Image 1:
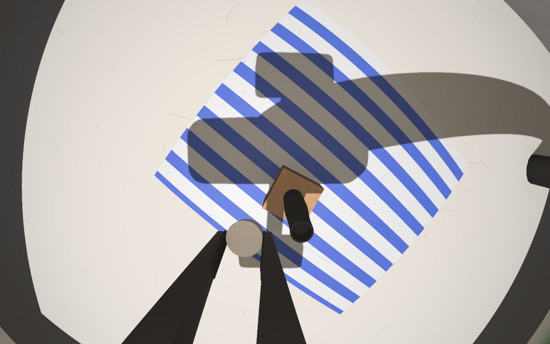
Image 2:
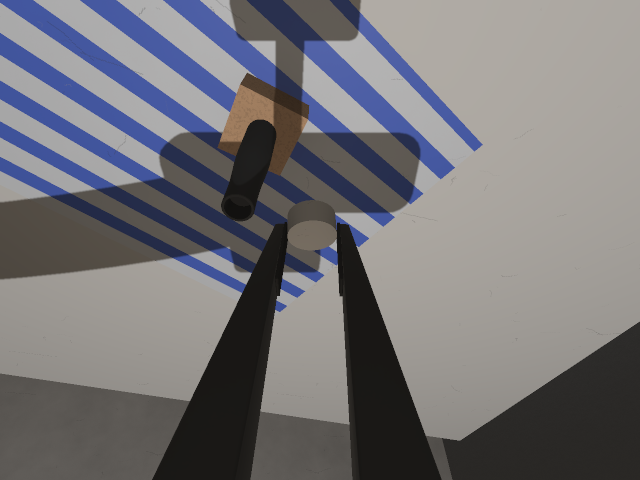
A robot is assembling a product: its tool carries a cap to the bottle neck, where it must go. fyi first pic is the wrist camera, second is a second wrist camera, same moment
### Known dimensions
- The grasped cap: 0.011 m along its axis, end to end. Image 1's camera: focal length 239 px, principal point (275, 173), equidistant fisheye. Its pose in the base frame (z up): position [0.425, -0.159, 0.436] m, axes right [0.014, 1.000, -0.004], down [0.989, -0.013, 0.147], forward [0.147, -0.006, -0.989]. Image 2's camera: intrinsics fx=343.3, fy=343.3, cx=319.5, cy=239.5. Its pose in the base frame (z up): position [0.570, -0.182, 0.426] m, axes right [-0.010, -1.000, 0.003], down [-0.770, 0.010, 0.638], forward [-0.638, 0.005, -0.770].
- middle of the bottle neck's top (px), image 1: (302, 232)
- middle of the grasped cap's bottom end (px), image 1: (247, 235)
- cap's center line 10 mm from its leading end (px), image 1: (244, 238)
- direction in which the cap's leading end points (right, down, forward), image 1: [0.05, 0.10, 0.99]
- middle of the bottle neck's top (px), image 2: (237, 208)
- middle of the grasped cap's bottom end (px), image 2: (311, 215)
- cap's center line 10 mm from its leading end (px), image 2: (312, 234)
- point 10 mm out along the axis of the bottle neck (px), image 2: (233, 221)
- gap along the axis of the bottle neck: 6 mm
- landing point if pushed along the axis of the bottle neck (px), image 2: (311, 208)
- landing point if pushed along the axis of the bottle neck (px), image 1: (248, 232)

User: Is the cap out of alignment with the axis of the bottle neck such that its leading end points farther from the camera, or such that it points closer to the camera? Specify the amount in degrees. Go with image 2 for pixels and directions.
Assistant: closer, 13 degrees

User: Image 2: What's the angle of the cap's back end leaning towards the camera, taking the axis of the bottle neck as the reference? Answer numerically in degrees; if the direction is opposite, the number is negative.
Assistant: -13

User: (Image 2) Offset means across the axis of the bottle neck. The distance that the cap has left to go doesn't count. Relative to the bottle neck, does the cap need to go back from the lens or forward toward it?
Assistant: Back from the lens, 7 mm.

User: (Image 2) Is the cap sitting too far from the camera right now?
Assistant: No

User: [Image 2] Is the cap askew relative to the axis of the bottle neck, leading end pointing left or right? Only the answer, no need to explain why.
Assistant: left

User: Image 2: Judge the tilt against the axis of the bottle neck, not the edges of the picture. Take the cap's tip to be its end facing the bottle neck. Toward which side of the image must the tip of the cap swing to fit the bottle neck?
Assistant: Right

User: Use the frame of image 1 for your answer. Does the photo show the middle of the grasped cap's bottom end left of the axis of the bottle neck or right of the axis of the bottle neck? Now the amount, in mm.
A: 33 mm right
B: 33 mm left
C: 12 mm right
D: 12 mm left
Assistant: B

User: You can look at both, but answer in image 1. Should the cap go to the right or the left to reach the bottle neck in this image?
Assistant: The right

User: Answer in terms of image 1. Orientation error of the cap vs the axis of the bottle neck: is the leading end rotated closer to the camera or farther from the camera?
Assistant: farther

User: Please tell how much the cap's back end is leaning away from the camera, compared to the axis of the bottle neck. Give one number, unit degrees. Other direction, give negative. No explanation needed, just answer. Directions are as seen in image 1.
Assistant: -14
